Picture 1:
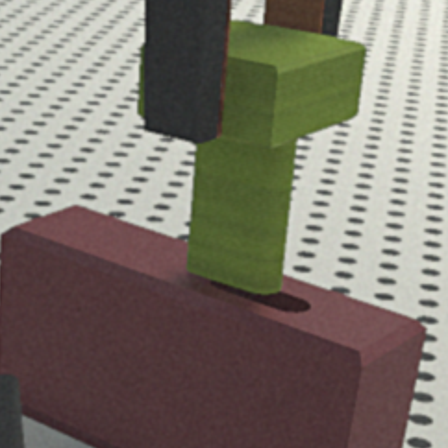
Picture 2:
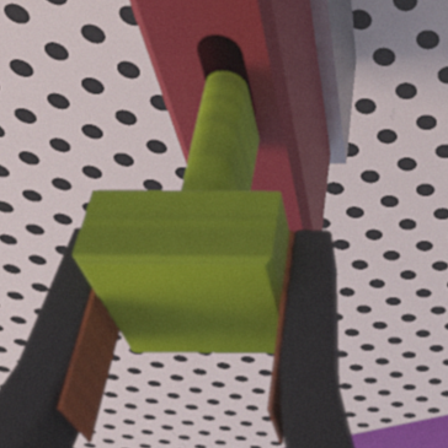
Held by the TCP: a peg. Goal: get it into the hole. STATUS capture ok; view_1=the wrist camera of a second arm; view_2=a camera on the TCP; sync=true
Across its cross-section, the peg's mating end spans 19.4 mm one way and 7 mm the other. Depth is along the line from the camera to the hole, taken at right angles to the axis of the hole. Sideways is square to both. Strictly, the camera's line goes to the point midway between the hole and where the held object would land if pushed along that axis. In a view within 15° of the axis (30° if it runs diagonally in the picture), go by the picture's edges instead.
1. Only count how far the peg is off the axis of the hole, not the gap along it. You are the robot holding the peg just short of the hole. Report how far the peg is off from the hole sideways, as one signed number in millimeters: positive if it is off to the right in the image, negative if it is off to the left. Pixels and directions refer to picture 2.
+2.2 mm
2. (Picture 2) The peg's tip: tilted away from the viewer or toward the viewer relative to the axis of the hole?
Toward
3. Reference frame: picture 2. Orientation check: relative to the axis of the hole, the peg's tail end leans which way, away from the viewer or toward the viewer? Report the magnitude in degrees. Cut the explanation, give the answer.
Away, 2°
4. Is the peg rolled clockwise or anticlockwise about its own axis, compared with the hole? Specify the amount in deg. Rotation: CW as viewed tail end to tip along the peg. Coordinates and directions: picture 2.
Clockwise, 1°
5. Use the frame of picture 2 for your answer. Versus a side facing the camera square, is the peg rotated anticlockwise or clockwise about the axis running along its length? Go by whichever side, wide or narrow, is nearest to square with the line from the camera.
Anticlockwise
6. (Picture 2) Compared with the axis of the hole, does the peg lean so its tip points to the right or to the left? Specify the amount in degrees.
Left, 1°
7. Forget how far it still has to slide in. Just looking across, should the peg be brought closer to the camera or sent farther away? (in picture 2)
closer
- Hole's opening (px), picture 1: (260, 293)
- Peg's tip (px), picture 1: (233, 277)
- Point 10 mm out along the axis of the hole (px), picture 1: (267, 241)
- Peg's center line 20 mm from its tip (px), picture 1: (242, 170)
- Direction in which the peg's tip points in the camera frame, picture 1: [-0.02, 0.88, 0.48]
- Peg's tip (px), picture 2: (233, 112)
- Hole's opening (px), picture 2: (227, 81)
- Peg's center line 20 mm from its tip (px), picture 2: (216, 198)
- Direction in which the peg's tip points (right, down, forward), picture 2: [0.00, -0.82, 0.57]
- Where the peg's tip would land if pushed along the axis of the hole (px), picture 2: (234, 107)
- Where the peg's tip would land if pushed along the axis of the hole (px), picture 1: (232, 284)
